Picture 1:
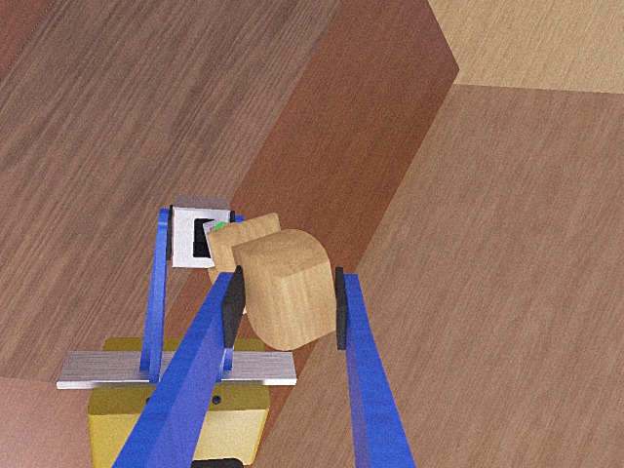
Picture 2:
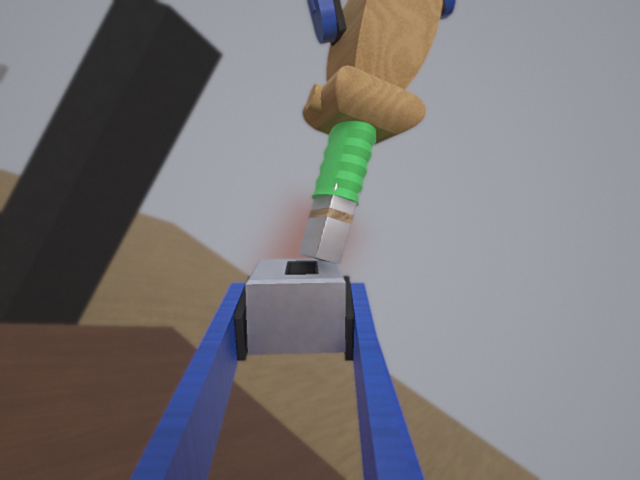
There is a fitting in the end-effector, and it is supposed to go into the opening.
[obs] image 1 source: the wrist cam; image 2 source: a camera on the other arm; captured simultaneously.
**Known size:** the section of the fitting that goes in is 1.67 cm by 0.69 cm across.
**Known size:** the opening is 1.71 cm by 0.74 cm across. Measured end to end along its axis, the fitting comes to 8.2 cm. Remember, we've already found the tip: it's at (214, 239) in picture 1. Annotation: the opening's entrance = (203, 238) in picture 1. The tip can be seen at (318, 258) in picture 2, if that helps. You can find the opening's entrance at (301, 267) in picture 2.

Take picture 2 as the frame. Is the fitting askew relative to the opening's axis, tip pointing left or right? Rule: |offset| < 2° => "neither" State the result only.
Left

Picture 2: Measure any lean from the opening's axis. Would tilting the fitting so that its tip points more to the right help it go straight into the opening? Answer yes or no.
yes

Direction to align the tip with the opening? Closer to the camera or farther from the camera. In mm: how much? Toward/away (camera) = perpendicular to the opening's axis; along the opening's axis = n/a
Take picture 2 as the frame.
Closer, 0.6 mm
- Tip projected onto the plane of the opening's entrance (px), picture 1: (214, 237)
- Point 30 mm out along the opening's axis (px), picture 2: (299, 152)

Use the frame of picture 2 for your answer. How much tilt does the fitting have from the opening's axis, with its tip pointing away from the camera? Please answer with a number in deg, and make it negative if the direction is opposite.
-12

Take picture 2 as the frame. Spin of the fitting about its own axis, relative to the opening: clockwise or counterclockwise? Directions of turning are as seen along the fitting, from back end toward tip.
Counterclockwise
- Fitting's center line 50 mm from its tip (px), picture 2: (366, 83)
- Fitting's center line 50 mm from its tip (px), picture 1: (261, 271)

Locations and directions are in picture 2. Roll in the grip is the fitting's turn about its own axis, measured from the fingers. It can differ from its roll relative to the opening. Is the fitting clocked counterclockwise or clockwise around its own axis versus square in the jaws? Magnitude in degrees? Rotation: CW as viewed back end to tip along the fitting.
Counterclockwise, 12°
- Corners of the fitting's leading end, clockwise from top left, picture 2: (299, 254), (315, 257), (339, 264), (320, 260)
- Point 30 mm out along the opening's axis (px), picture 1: (202, 271)
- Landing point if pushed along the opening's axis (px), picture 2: (318, 266)

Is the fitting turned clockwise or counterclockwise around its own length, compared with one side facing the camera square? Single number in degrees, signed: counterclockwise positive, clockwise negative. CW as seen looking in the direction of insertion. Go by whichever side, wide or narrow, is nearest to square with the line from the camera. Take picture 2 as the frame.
18

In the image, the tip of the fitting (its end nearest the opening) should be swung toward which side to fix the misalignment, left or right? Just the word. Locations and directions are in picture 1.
right
